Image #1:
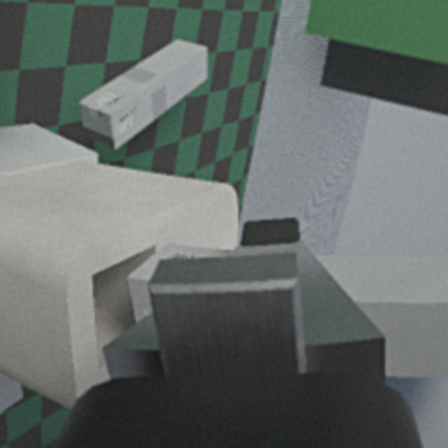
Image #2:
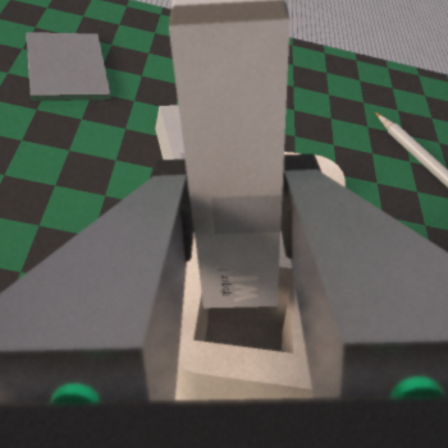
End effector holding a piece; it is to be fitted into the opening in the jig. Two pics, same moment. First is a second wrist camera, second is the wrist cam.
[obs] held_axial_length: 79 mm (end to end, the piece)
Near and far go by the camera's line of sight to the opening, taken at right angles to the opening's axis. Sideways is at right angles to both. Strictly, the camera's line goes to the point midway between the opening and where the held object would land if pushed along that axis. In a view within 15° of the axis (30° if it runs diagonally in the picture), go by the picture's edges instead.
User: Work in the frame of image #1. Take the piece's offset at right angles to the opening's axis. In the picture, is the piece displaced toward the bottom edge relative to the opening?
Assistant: No
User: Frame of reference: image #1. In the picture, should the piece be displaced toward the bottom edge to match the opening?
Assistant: Yes
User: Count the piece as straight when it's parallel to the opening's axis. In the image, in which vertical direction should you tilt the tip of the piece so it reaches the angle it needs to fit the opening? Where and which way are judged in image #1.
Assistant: Up
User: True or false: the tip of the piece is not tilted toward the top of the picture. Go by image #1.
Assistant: True
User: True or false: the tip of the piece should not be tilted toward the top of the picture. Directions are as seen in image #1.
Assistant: False
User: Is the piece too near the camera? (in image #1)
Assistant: No
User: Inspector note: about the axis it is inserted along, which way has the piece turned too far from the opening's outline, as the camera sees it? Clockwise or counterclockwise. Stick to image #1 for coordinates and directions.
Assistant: counterclockwise
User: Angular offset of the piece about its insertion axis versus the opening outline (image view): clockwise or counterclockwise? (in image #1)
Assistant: counterclockwise
